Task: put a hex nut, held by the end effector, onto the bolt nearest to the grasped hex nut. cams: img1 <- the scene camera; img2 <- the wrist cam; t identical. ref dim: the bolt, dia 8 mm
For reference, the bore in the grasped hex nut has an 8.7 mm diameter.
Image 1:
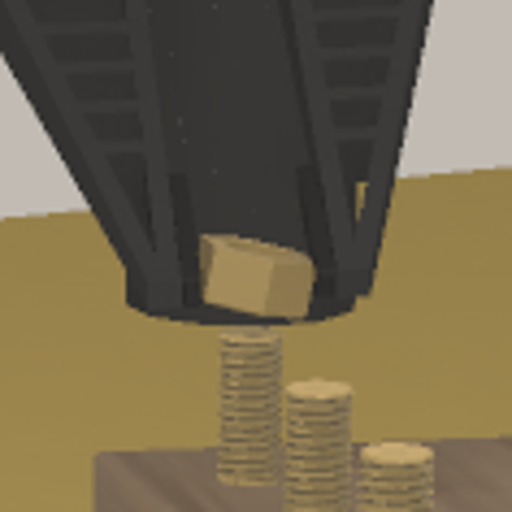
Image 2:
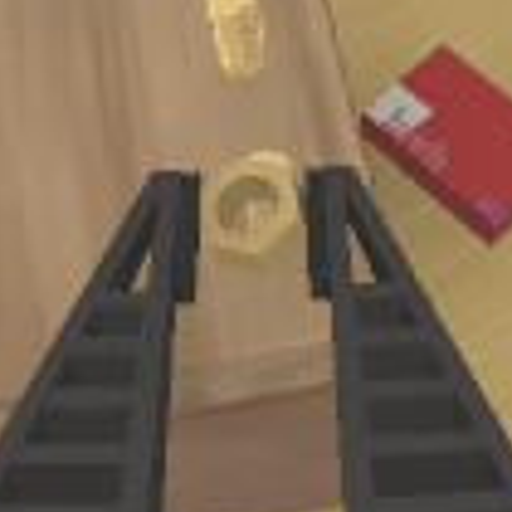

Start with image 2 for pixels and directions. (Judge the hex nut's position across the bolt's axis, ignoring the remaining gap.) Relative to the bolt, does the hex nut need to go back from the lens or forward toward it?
Back from the lens, 8.9 mm.
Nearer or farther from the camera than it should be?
nearer
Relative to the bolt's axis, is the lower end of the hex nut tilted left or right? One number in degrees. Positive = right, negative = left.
11
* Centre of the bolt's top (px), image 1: (251, 331)
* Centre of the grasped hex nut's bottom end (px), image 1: (247, 304)
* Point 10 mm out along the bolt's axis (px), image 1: (252, 247)
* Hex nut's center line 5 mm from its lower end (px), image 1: (256, 264)
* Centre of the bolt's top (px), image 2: (265, 173)
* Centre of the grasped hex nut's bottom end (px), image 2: (263, 227)
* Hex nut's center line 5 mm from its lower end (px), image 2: (251, 211)
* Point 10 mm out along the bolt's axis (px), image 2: (257, 136)
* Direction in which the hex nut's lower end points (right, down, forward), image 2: [0.24, 0.60, 0.76]
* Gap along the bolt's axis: 1.5 mm
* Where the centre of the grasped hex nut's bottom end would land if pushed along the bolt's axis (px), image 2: (264, 232)
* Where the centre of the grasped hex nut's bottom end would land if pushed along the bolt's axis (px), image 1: (247, 317)
